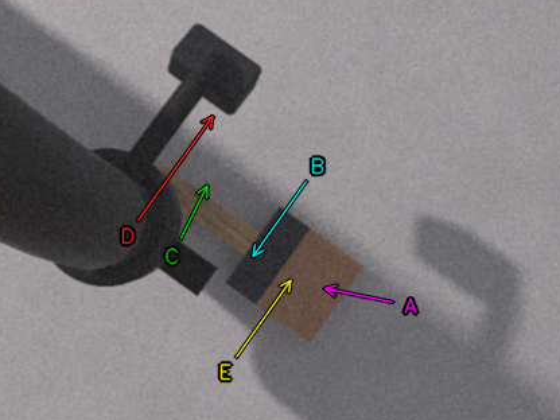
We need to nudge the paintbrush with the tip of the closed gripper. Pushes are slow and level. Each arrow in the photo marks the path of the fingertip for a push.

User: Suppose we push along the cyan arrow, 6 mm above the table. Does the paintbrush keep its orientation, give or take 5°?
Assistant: Yes.
